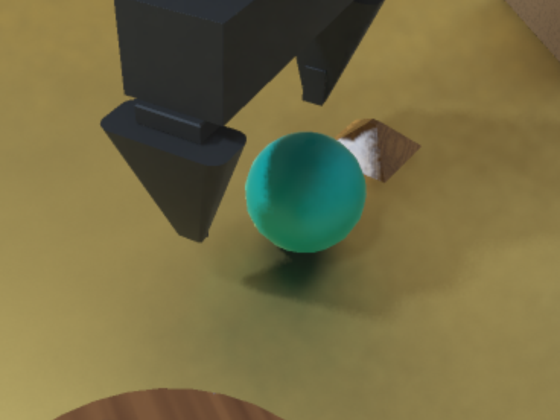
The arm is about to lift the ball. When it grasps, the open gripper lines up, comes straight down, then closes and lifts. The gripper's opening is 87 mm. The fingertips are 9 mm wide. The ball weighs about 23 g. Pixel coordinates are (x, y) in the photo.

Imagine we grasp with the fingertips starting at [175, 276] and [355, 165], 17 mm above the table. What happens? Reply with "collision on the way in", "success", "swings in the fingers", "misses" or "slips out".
success
